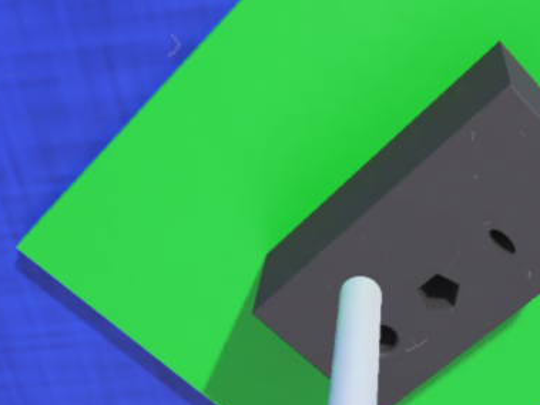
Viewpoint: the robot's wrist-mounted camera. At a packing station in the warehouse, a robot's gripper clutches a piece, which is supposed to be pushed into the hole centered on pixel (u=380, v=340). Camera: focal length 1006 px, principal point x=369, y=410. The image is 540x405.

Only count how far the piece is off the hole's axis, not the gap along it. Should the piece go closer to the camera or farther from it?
Farther
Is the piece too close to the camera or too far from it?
Too close
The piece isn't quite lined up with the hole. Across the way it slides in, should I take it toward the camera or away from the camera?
away
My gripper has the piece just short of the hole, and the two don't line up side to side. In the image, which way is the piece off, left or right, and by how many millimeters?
Left, 3.4 mm
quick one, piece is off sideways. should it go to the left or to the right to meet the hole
to the right
